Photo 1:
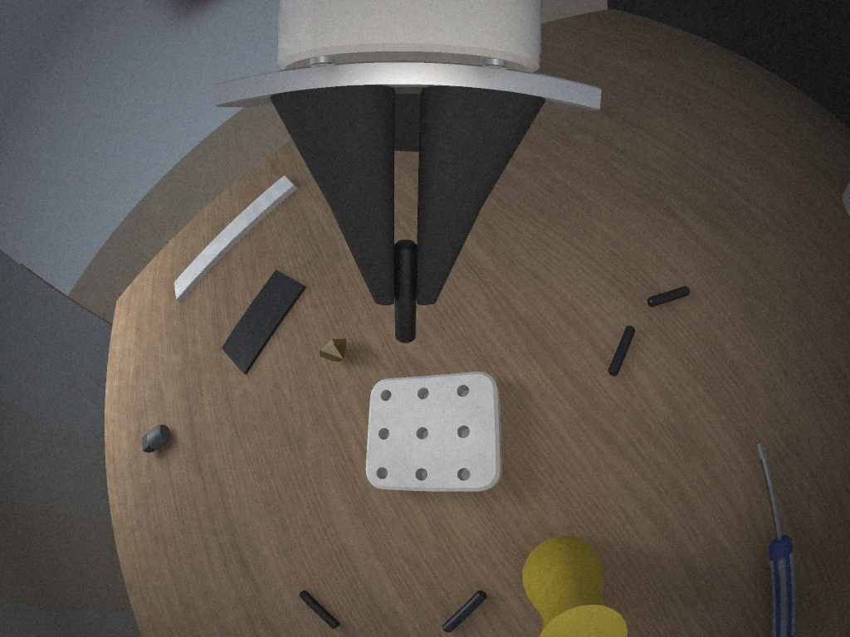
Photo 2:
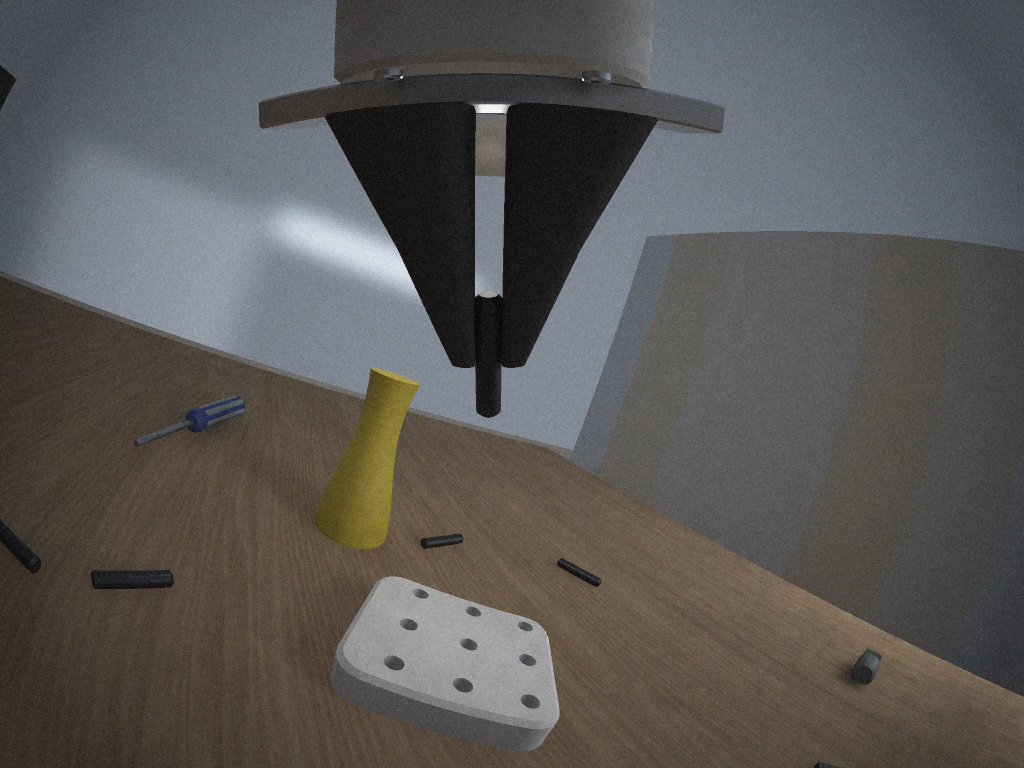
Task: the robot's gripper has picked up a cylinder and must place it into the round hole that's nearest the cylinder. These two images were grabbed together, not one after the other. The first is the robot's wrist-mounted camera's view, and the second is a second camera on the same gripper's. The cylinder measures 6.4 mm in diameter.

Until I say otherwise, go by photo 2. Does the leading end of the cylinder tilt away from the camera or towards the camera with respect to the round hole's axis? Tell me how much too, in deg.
Away, 31°
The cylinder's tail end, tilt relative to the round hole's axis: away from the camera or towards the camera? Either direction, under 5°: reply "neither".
Towards
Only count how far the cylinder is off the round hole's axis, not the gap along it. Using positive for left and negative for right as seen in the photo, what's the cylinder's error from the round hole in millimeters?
-1.9 mm
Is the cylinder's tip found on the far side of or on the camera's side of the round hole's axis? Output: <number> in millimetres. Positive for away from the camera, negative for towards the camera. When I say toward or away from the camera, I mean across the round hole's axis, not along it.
5.4
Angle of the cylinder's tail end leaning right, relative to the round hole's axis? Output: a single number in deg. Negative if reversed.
-16
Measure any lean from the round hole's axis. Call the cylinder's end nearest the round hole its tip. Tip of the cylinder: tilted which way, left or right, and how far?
16° to the right
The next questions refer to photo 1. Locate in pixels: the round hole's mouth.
[462, 390]
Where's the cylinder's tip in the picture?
[405, 339]
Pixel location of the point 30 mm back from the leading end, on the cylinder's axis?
[405, 248]
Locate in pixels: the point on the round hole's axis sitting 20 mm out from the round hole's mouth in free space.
[454, 380]
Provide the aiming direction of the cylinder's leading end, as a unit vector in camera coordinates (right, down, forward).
[-0.03, 0.85, 0.53]
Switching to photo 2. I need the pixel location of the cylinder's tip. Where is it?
[488, 412]
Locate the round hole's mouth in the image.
[394, 662]
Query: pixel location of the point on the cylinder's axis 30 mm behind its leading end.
[488, 302]
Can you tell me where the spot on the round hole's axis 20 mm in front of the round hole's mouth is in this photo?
[409, 617]
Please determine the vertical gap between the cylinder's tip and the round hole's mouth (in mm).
83.7 mm
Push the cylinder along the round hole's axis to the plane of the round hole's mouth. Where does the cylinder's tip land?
[403, 654]
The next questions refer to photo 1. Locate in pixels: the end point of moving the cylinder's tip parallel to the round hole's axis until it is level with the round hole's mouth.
[459, 400]
